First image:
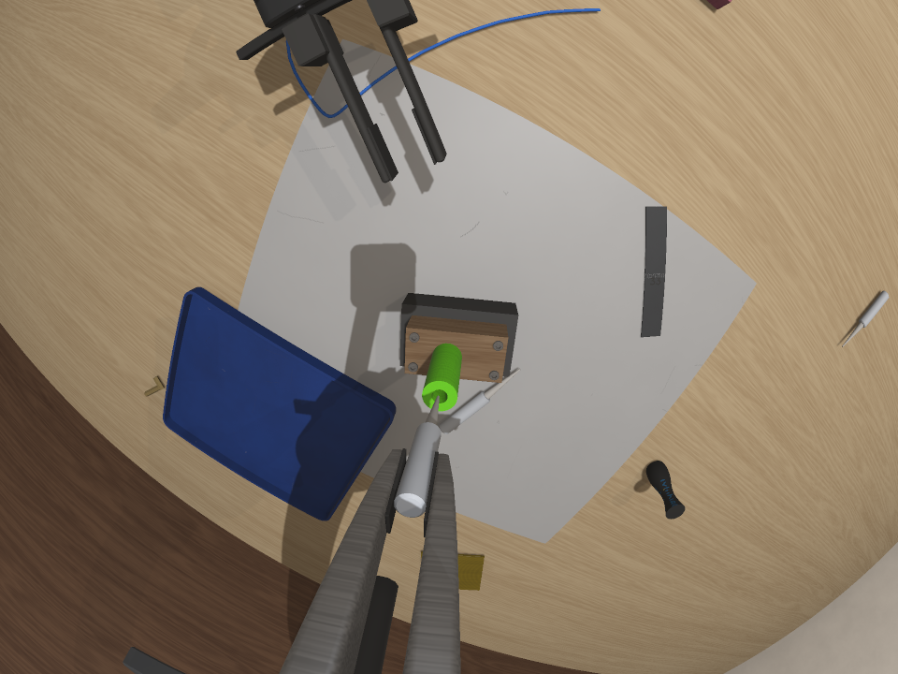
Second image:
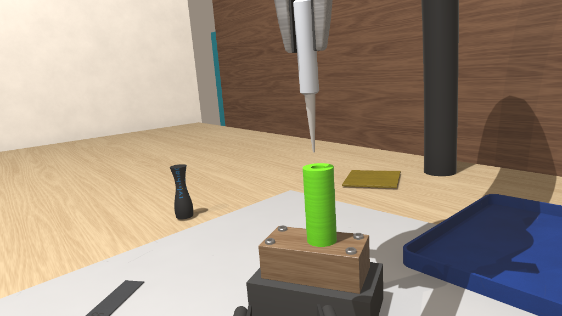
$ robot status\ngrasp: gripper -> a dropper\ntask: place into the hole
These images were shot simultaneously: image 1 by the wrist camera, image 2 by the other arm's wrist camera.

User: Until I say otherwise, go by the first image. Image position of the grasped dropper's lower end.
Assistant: [438, 396]
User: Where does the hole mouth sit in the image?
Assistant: [439, 396]
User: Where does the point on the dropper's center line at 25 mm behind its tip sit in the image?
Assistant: [431, 421]
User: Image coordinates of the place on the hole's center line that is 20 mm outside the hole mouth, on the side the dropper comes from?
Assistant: [435, 418]
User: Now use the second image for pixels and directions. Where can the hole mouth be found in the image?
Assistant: [318, 167]
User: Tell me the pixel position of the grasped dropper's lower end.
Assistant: [313, 152]
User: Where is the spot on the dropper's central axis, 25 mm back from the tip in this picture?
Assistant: [310, 108]
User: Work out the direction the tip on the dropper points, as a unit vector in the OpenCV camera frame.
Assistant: [0.09, 0.94, 0.31]
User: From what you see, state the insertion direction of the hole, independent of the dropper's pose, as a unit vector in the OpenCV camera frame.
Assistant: [0.07, 0.97, 0.22]
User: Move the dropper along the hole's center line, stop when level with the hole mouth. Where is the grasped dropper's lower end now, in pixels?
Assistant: [314, 169]
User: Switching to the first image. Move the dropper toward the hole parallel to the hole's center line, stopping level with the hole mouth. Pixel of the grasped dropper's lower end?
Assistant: [440, 386]
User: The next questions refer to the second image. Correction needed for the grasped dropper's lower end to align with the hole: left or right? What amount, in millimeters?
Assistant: 2 mm right
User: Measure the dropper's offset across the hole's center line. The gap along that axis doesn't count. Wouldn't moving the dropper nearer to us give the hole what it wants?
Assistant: No
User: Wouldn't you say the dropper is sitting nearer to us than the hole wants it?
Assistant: Yes
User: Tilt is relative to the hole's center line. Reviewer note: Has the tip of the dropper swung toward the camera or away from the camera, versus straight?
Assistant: The tip has swung 6° away from the camera.
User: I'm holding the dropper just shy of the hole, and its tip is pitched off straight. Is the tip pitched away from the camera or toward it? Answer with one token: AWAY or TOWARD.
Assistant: AWAY
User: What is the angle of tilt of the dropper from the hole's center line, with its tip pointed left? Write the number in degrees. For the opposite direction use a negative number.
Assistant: -1
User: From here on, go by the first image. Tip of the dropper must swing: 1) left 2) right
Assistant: 1
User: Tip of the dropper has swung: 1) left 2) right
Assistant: 2
